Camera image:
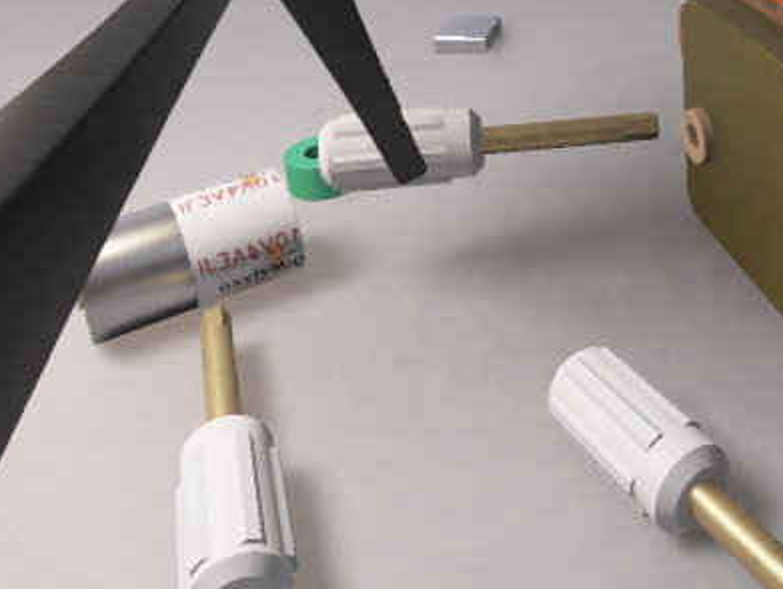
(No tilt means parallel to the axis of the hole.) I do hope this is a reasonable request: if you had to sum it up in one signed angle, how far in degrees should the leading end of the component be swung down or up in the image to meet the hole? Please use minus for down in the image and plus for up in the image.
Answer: +7°
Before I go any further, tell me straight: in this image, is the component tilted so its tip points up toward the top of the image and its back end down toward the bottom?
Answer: No
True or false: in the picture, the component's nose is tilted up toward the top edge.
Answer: False
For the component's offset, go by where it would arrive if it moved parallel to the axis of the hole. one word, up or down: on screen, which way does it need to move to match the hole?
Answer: down
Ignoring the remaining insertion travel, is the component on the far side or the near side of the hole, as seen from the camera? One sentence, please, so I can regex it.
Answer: It is on the near side.
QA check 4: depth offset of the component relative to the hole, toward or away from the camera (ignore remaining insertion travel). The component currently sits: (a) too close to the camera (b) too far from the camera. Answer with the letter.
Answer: a
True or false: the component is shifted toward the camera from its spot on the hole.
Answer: True
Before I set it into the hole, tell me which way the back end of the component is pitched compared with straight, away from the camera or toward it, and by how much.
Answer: Away from the camera by 12°
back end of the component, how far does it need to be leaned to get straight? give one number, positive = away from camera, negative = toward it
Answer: -12°
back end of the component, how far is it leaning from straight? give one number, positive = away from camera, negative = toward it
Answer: +12°
